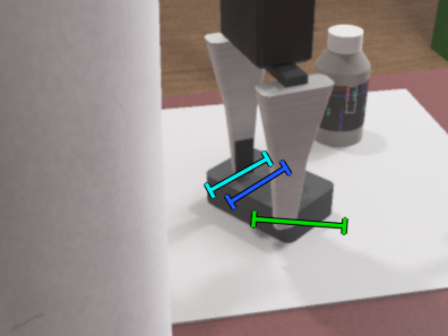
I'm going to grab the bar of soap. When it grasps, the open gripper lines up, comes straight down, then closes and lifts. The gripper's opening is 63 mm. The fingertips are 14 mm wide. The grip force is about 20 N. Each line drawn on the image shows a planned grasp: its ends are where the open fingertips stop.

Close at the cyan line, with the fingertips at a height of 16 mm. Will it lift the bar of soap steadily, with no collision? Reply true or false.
true
